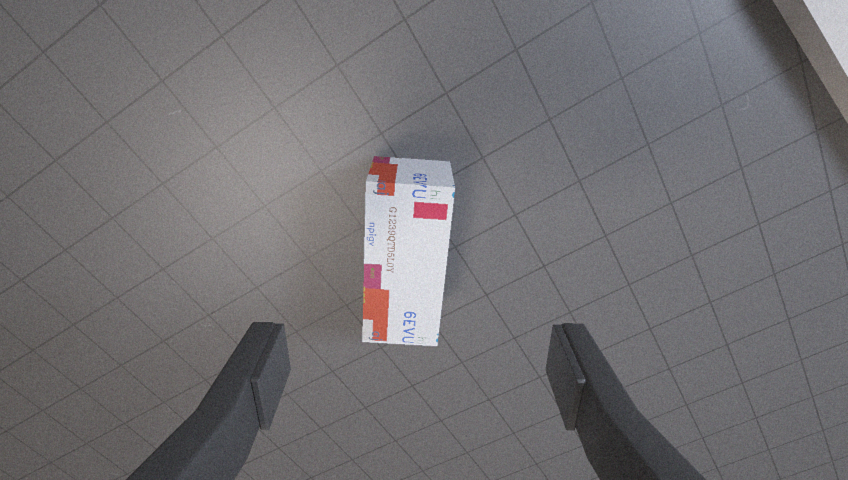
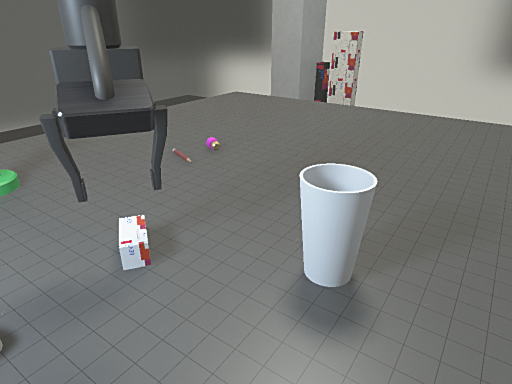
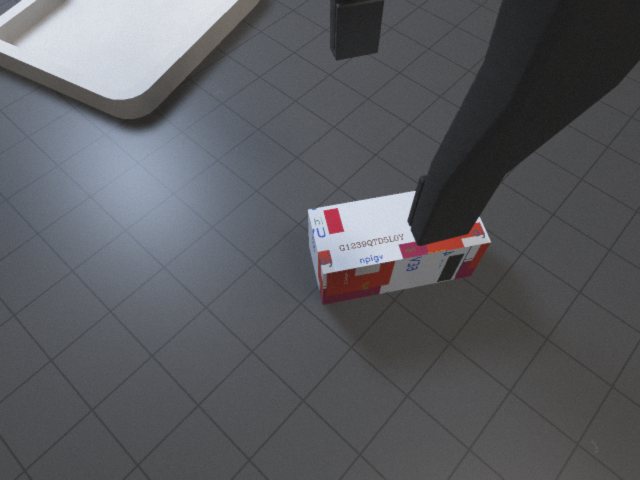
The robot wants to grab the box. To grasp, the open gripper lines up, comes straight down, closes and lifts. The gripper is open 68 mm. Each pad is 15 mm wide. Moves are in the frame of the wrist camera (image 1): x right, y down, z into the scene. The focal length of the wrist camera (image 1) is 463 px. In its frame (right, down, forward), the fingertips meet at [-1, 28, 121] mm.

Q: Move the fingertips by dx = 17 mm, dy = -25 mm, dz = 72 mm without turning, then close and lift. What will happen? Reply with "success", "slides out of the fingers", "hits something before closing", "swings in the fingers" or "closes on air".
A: hits something before closing

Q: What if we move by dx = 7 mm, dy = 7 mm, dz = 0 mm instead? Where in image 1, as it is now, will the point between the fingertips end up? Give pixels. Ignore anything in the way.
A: [444, 373]

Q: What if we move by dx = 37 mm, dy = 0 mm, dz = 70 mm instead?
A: [510, 307]

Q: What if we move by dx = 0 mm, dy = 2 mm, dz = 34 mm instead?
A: [419, 328]

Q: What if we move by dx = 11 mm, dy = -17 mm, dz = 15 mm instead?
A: [455, 278]

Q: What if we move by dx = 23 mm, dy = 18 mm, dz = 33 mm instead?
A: [489, 378]
